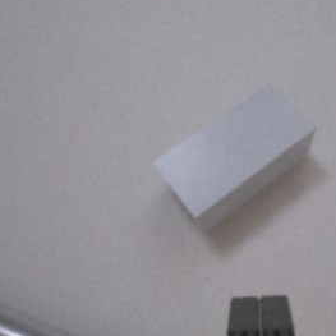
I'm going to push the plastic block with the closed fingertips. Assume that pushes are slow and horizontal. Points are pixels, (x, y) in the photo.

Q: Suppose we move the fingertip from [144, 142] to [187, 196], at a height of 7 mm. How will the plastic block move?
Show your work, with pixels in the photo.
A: In the photo, it goes mostly down.
The center of mass is at [237, 157]. Projected to the push's height, it's at [238, 164].
The push's line passes left of the center of mass.
Pushing down, left of the center of mass, turns it counterclockwise.
Answer: It slides, and turns counterclockwise by about 30° (seen from above).
